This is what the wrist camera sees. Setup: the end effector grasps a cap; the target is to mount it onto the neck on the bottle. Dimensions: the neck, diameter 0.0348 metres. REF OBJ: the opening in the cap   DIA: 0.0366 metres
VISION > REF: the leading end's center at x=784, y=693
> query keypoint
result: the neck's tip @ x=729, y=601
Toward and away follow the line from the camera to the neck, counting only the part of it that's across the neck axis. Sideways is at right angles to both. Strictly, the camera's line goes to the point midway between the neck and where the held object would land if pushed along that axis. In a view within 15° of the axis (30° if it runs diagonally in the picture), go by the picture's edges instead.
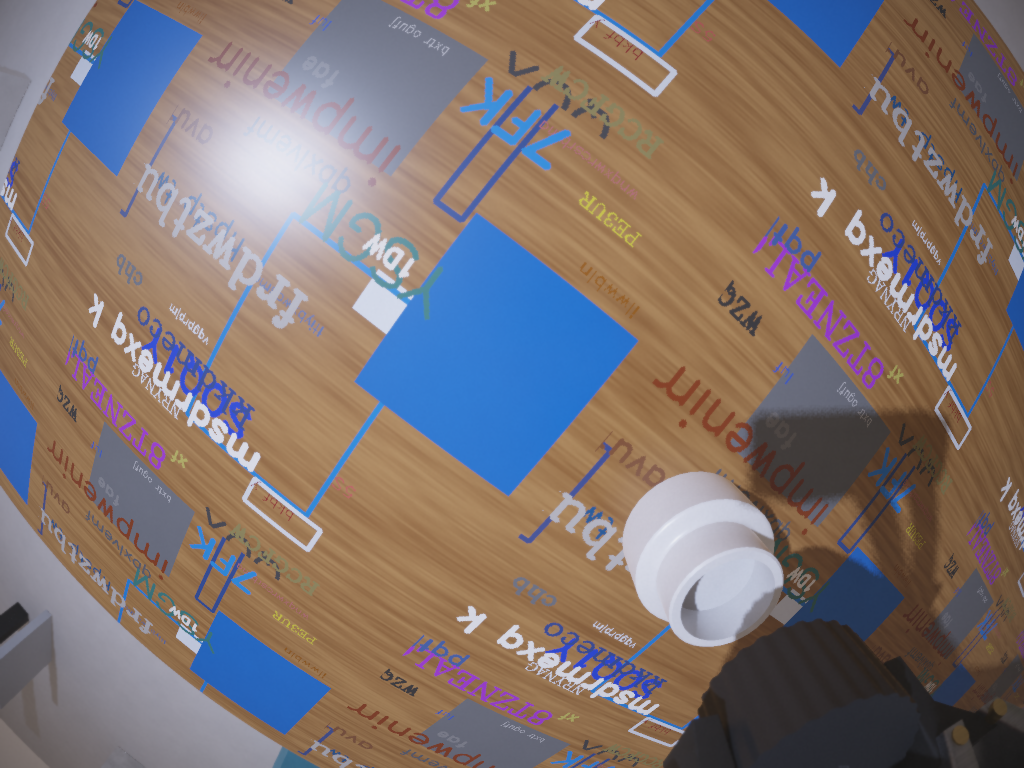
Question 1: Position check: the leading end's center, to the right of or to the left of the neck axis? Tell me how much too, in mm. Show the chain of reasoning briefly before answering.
Leading end at x=784, y=693, neck at x=729, y=601
Gap along the axis ≈ 35.7 mm
Pushed straight on, it lands at x=731, y=603
Its miss has a component of 1.5 px to the right
Scale that way ≈ 3.66 px/mm
Offset = 1.5 / 3.66 = 0.4 mm
=> Right, 0.4 mm

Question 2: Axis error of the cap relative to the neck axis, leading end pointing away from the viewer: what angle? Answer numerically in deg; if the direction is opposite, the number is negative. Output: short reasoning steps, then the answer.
If it were straight, the cap would be seen about 58° from end-on
It's seen about 50° from end-on
Its rear end leans 58 - 50 = 8° toward the viewer, so its leading end points away from the viewer
=> 8

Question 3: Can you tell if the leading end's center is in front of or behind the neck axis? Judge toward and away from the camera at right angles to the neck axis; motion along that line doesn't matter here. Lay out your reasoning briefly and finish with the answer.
Leading end at x=784, y=693, neck at x=729, y=601
Gap along the axis ≈ 35.7 mm
Pushed straight on, it lands at x=731, y=603
Its miss has a component of 2.7 px away from the viewer
Scale that way ≈ 2.41 px/mm
Offset = 2.7 / 2.41 = 1.1 mm
=> Behind
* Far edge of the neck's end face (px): x=748, y=633
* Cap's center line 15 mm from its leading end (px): x=808, y=738
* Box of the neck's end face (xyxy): [672, 551, 782, 646]
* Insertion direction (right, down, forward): [0.02, -0.21, 0.98]
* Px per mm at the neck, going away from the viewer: 2.4
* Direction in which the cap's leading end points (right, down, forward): [0.12, -0.09, 0.99]
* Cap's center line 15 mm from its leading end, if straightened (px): x=811, y=742
